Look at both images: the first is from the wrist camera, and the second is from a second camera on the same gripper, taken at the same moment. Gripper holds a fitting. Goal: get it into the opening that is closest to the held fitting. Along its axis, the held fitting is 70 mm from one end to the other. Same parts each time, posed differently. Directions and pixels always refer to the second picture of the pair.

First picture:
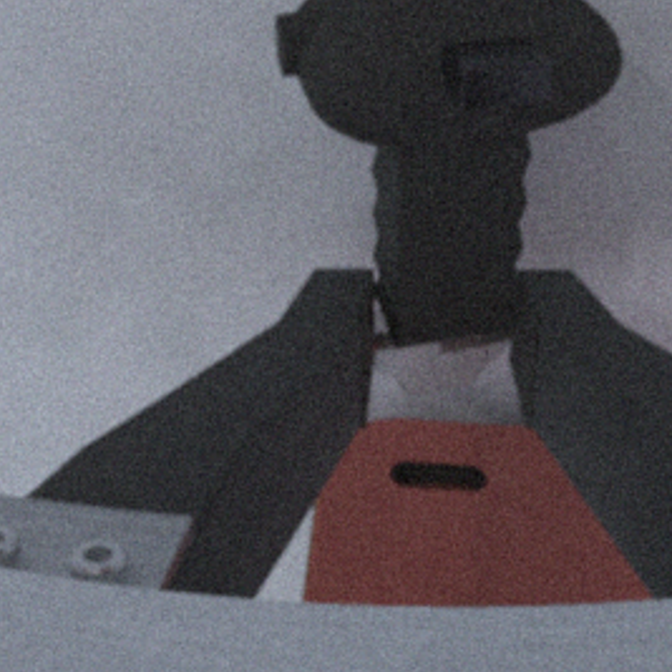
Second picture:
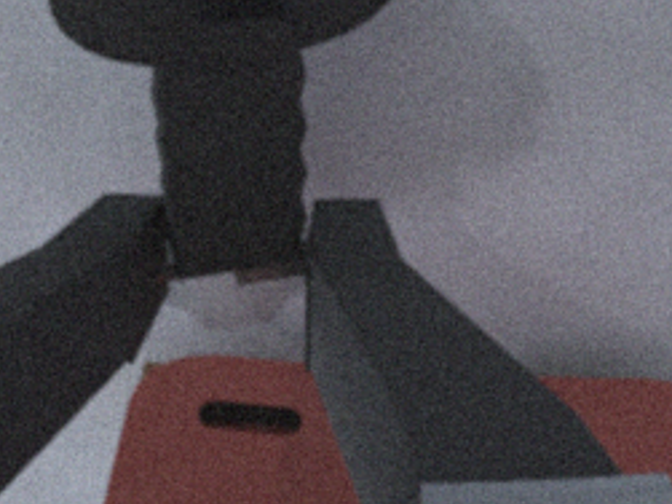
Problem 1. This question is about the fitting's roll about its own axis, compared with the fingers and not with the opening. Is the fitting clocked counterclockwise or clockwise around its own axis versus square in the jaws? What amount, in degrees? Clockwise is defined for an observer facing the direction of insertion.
counterclockwise, 16.3°
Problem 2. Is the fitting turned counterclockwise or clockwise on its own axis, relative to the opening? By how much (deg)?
counterclockwise, 16.3°
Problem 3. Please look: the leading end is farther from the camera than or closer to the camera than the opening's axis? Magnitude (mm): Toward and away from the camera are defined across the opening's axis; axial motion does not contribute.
farther, 0.2 mm
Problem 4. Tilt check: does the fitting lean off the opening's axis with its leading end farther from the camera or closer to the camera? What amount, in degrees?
closer, 0.4°
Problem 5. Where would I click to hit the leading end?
[238, 319]

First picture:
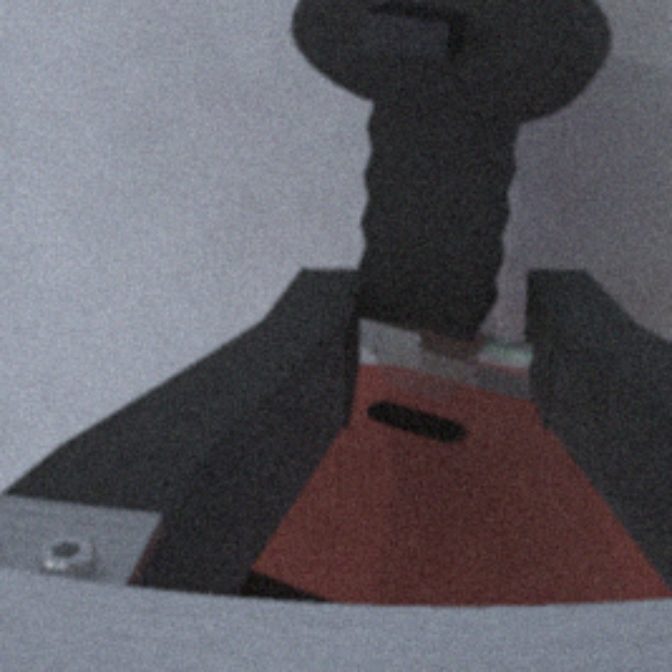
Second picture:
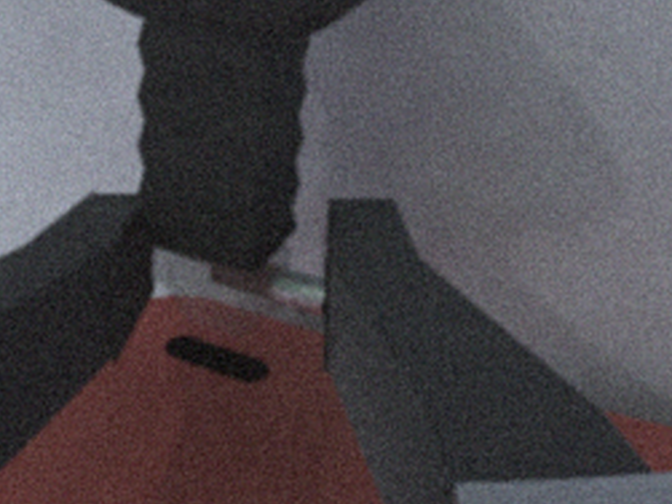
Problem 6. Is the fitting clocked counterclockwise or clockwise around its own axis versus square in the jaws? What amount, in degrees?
clockwise, 21.0°
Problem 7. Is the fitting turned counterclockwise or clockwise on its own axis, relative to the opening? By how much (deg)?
0.0°
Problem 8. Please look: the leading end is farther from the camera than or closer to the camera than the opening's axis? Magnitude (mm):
closer, 0.3 mm
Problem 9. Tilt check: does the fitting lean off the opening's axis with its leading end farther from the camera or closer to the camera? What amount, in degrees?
closer, 0.3°
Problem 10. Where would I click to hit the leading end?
[216, 322]

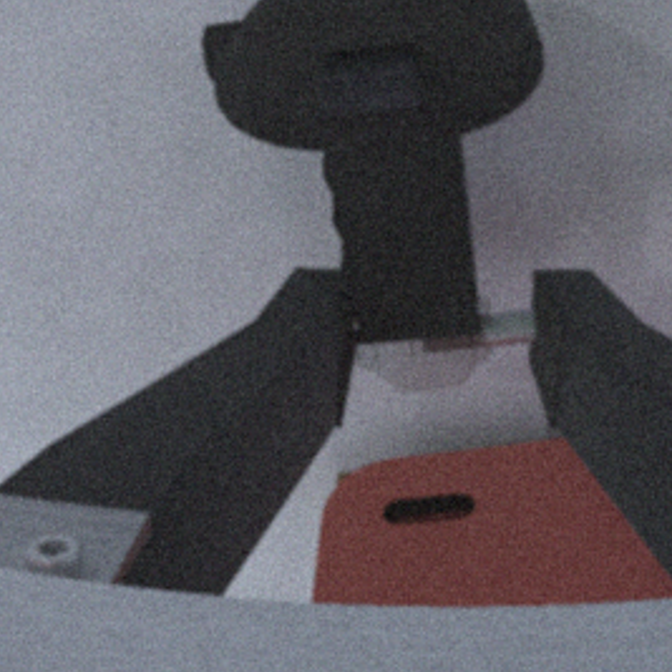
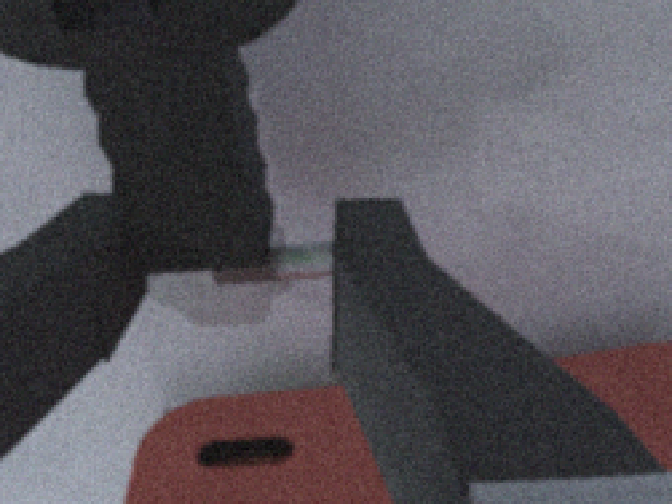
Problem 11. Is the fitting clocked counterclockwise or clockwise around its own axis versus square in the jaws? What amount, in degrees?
0.0°
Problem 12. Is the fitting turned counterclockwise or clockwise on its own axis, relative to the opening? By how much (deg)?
0.0°
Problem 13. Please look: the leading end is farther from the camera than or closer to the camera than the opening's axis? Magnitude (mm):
closer, 1.9 mm
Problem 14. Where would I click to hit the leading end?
[228, 318]

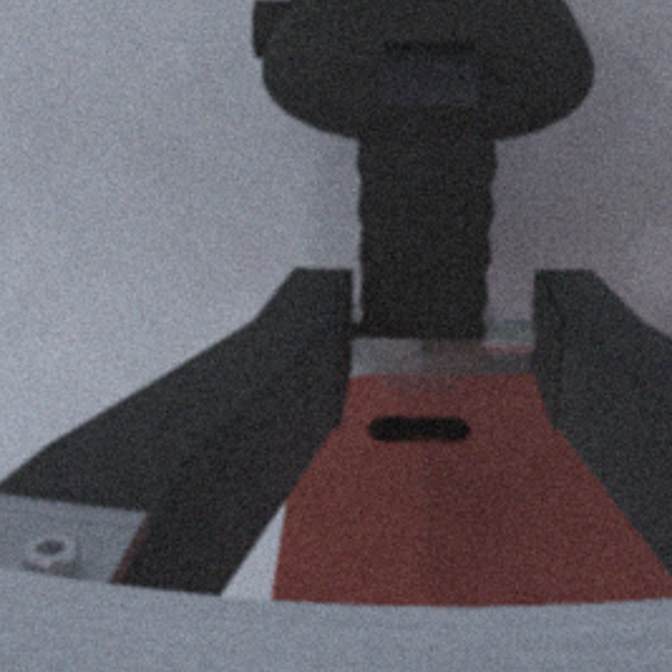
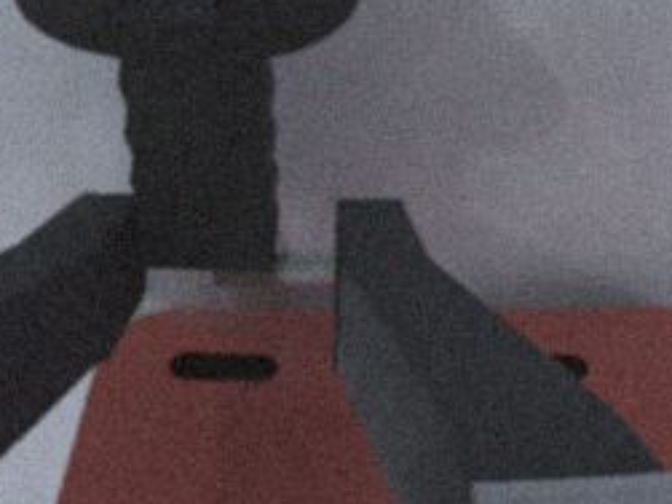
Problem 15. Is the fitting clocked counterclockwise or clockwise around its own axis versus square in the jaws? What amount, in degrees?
0.0°
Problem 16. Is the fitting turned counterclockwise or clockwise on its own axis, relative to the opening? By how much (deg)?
0.0°
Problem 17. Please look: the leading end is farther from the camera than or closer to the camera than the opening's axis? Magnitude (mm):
0.0 mm
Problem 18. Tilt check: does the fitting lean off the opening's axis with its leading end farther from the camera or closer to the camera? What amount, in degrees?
0.0°
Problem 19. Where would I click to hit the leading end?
[219, 318]

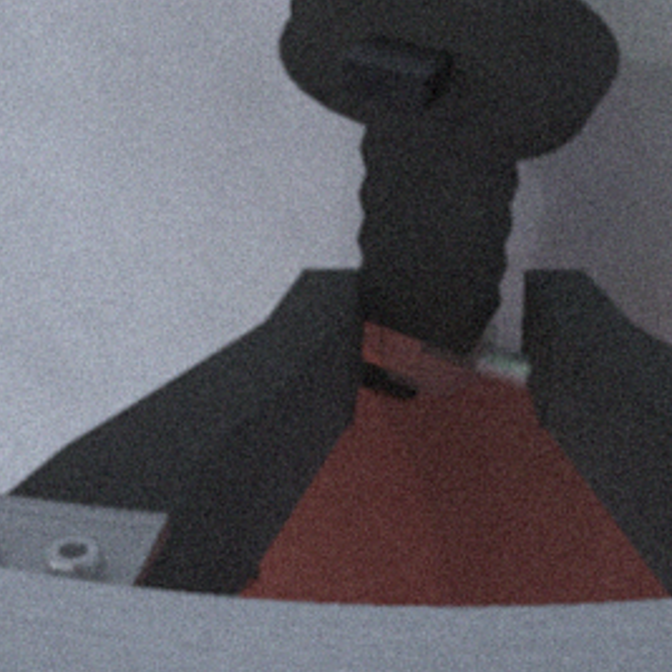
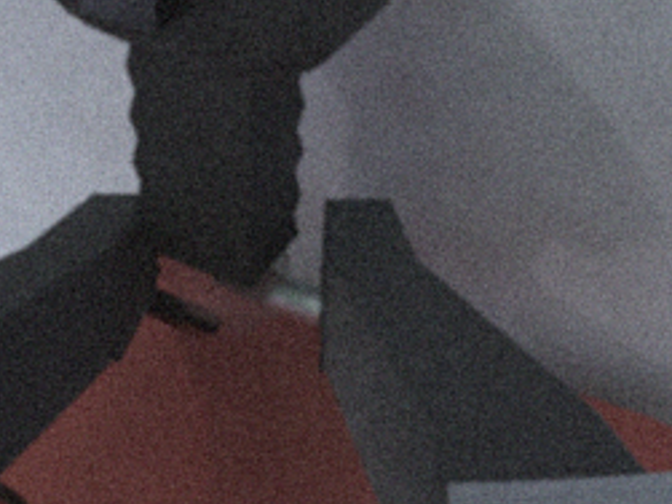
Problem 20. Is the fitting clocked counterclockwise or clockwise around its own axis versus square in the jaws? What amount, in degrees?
clockwise, 25.7°
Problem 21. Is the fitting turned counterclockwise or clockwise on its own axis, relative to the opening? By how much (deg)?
counterclockwise, 3.0°
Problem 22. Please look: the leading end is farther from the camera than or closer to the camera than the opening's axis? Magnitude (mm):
closer, 6.5 mm
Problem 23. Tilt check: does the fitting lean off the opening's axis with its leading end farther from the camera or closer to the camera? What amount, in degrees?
farther, 2.0°
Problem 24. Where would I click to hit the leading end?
[221, 318]
